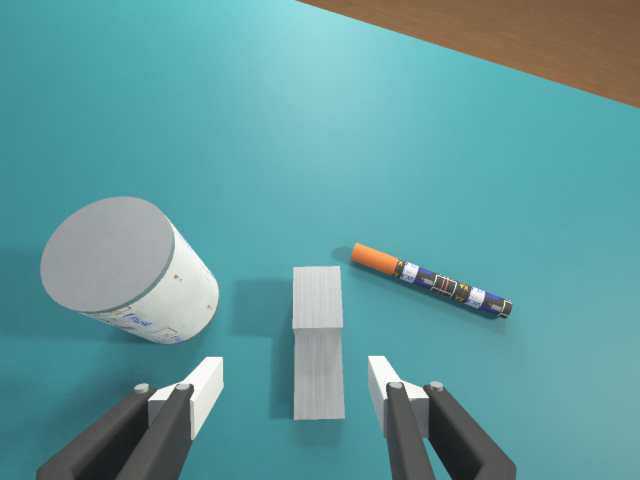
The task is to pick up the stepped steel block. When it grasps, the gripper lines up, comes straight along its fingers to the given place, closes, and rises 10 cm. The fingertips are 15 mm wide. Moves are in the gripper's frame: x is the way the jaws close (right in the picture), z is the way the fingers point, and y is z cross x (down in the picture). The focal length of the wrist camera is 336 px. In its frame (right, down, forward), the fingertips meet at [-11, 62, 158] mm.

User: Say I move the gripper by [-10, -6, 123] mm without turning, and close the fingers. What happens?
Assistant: A finger hits the stepped steel block on the way in.

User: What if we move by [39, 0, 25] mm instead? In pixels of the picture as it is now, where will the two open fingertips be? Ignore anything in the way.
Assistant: [307, 350] and [432, 349]

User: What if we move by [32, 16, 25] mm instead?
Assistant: [294, 379] and [418, 378]

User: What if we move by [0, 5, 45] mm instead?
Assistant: [244, 345] and [356, 344]

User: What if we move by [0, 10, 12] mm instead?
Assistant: [229, 381] and [364, 380]

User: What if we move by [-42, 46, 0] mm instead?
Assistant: [136, 467] and [279, 466]

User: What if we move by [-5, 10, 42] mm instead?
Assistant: [234, 355] and [348, 355]

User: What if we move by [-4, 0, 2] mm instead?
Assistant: [216, 370] and [359, 369]

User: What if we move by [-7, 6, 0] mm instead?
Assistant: [208, 384] and [352, 383]
